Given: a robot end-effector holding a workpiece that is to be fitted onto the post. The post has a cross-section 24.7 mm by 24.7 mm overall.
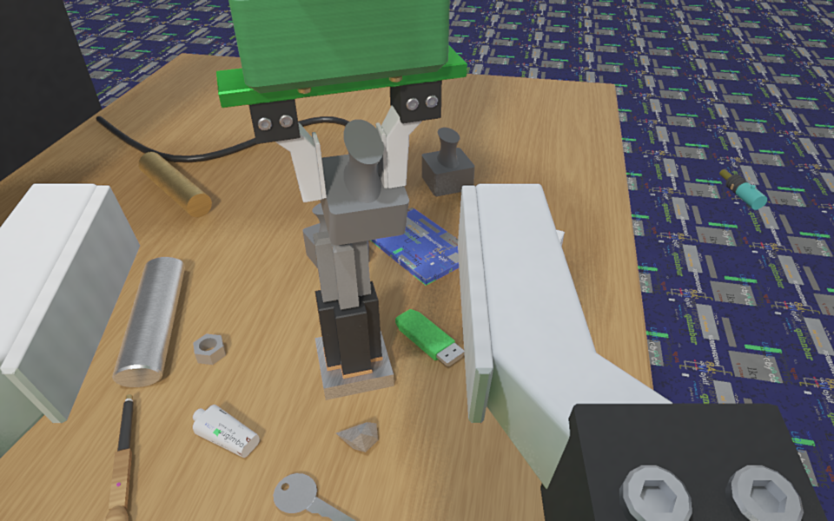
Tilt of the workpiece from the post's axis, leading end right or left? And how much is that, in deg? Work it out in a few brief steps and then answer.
Leading end at (361, 212)
30 mm back along its center line: (362, 166)
If it were straight, that would be at (356, 156)
The difference has a component of 4.8 px right
At about 2.3 px/mm, that's 4.8 / 2.3 = 2.1 mm
Its tail end leans asin(2.1 / 30) = 4° that way, so its leading end points left
=> Left, 4°
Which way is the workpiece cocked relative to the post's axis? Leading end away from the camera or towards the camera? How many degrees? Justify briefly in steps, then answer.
If it were straight, the workpiece would be seen about 56° from end-on
It's seen about 42° from end-on
Its tail end leans 56 - 42 = 14° towards the camera, so its leading end points away from the camera
=> Away, 14°
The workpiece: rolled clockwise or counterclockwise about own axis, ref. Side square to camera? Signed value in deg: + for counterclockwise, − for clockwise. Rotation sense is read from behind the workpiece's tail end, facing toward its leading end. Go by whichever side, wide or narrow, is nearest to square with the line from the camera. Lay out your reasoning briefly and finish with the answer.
Across its leading end, its midline runs from (324, 217) to (396, 207)
Square to the camera, that would run from (323, 210) to (398, 213)
So it's rolled about 14° counterclockwise
=> 14
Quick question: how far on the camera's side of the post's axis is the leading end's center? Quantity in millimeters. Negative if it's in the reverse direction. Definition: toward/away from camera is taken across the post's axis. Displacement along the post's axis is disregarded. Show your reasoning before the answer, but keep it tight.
Leading end at (361, 212), post at (339, 232)
Gap along the axis ≈ 9.6 mm
Pushed straight on, it lands at (362, 228)
Its miss has a component of 1.7 px away from the camera
Scale that way ≈ 1.22 px/mm
Offset = 1.7 / 1.22 = 1.4 mm
=> -1.4
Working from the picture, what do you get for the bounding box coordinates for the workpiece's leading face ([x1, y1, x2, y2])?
[317, 181, 406, 246]
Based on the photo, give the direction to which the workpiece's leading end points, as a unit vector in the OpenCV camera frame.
[-0.10, 0.60, 0.79]
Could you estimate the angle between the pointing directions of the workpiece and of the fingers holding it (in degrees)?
15°
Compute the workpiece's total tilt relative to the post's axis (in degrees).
15°
